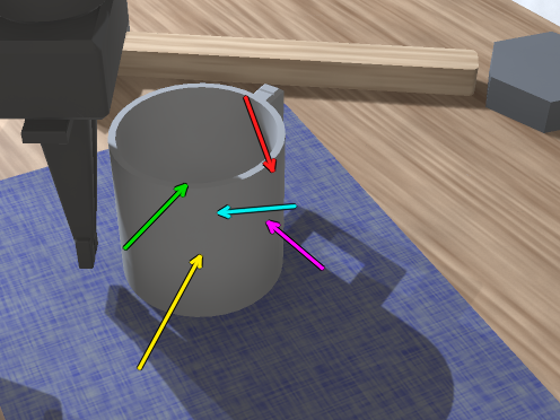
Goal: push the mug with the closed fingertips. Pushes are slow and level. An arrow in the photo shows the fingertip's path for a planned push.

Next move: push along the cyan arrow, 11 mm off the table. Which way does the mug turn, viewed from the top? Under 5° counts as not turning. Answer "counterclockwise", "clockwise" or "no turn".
counterclockwise
